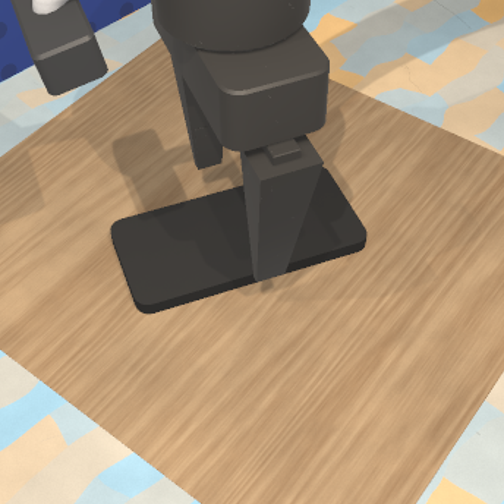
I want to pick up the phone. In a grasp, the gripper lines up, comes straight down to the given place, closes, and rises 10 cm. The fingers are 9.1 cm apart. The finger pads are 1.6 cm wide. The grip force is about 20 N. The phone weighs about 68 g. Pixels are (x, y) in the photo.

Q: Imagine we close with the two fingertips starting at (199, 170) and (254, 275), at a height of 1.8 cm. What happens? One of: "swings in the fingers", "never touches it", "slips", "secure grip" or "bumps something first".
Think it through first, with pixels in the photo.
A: Way in: clear.
Between the pads: nothing. They close 0.9 cm short of it.
Answer: never touches it
